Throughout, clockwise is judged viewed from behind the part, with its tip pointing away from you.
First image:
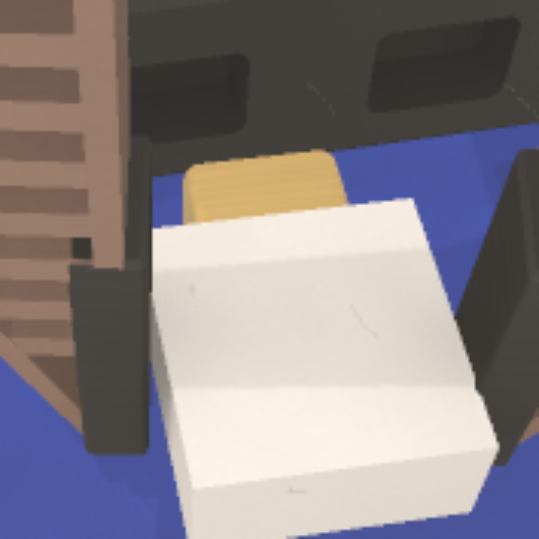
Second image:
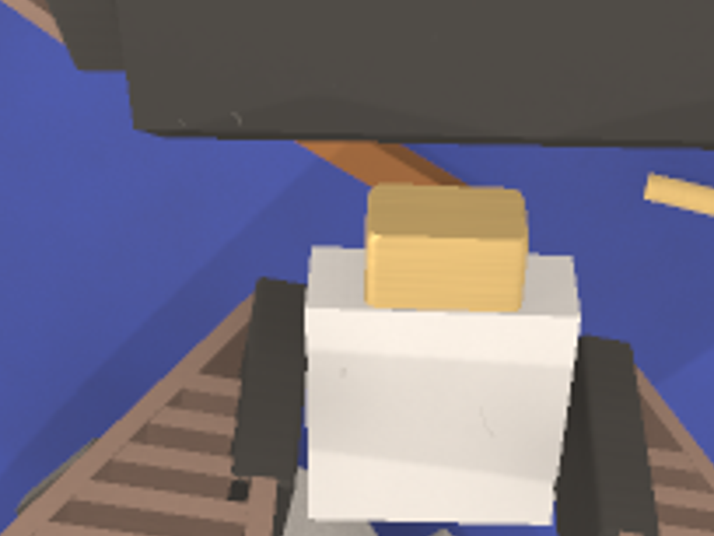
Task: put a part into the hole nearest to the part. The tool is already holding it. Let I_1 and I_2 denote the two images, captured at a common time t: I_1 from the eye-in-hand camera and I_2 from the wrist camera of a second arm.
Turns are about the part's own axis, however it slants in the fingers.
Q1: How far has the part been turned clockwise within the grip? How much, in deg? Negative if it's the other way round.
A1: -0.6
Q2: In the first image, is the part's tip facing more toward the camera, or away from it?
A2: Away
